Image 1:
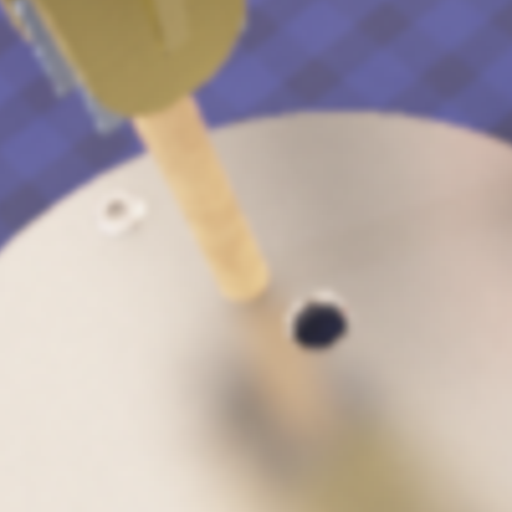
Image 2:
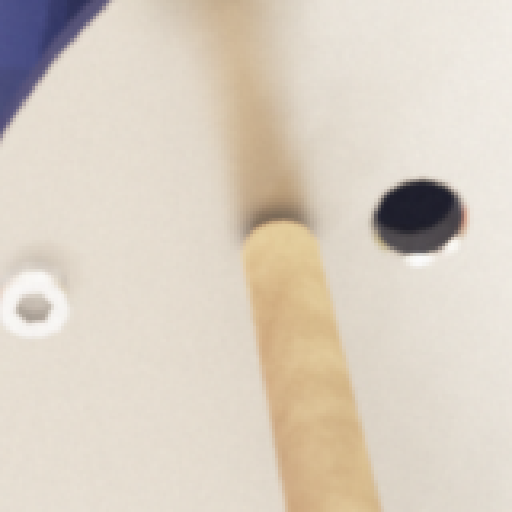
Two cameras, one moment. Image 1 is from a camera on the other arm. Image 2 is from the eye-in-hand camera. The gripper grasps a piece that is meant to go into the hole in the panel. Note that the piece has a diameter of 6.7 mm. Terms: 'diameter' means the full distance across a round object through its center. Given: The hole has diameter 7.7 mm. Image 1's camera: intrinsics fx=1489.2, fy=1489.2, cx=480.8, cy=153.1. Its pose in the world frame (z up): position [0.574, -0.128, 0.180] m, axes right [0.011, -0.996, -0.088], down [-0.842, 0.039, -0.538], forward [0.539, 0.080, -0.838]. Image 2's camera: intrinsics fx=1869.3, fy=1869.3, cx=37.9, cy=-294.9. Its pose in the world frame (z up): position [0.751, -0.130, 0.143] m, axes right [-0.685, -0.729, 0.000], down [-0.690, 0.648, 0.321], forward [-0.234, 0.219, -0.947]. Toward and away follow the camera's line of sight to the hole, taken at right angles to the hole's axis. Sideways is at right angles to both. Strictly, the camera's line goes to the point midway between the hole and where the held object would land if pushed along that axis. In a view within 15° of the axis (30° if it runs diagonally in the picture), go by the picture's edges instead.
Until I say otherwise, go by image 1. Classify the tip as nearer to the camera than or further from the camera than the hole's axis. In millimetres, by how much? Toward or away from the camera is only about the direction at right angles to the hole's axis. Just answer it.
further, 10.2 mm
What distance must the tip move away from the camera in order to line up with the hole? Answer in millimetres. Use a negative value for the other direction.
-10.2
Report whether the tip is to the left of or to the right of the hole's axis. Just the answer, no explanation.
left
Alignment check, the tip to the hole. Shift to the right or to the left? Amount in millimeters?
right, 6.6 mm
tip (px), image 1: (243, 277)
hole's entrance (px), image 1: (318, 322)
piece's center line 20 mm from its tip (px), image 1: (206, 201)
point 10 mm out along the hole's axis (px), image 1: (304, 287)
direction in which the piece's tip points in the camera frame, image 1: [0.09, 0.54, 0.84]
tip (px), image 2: (280, 255)
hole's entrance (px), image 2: (419, 221)
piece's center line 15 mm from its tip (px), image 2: (304, 370)
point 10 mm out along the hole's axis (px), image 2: (443, 293)
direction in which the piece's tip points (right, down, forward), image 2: [0.00, -0.32, 0.95]
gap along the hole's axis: 1.3 mm
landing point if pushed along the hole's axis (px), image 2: (279, 246)
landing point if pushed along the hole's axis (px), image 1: (245, 282)
